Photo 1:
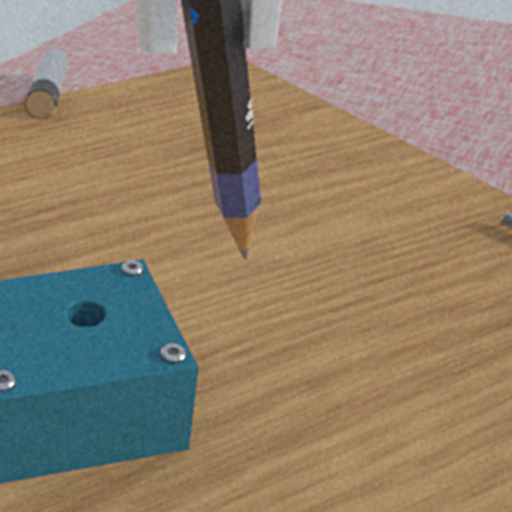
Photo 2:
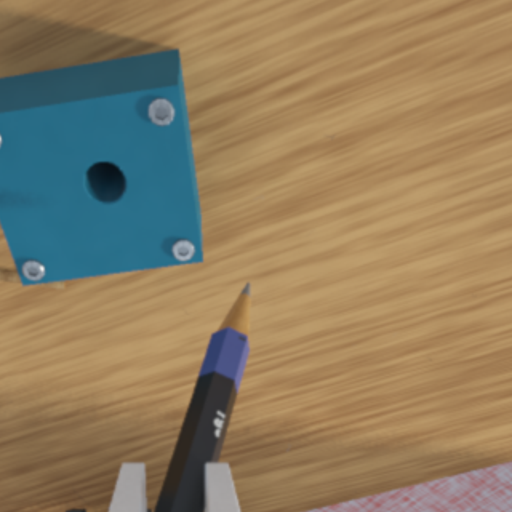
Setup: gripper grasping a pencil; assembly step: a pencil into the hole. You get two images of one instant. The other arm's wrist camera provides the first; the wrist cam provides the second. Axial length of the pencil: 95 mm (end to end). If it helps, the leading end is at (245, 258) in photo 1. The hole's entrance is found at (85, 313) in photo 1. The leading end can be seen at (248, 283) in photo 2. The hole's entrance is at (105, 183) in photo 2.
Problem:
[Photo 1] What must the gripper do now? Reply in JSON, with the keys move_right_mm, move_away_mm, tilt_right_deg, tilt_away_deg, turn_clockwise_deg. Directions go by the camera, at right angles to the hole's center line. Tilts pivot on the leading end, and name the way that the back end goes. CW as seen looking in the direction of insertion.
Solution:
{"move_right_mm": -42.5, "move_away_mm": 6.2, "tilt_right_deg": 12, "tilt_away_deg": 16, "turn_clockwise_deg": 0}

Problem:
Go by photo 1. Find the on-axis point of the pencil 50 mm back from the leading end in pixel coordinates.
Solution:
(225, 111)

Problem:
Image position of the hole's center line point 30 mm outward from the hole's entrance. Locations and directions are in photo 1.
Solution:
(85, 230)

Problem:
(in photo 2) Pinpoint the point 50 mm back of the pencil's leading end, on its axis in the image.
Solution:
(203, 430)

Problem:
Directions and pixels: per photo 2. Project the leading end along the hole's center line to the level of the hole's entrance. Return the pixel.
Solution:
(241, 233)

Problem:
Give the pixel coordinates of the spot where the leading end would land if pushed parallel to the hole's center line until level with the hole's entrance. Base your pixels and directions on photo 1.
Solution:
(232, 341)
